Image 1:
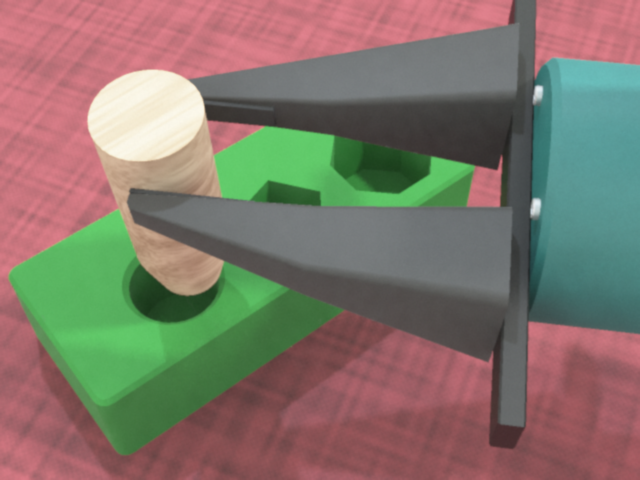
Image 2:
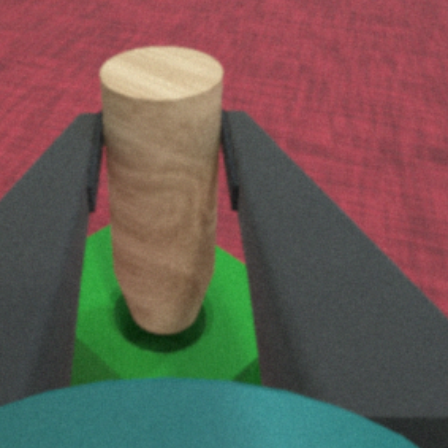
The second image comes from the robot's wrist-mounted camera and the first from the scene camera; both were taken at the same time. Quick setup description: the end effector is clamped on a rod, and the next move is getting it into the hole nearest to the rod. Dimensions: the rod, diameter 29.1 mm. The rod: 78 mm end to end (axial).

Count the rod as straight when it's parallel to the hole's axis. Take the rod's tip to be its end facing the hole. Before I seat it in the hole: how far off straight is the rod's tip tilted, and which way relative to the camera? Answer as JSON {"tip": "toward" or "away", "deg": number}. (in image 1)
{"tip": "away", "deg": 5}
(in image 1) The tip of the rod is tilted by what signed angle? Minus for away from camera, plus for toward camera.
-5°
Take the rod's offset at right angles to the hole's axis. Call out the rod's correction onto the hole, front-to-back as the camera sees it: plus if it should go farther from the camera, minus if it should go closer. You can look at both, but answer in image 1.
+2.1 mm
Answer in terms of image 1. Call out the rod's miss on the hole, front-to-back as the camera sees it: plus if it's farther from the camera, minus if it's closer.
-2.1 mm
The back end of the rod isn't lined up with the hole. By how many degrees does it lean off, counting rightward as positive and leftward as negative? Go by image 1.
-2°
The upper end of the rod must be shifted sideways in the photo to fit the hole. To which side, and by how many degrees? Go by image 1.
Right, 2°
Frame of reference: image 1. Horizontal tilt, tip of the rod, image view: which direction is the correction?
Left
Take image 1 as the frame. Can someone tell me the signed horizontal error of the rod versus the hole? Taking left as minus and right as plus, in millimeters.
+6.2 mm
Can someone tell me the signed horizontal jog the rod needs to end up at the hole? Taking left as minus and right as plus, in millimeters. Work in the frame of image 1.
-6.2 mm
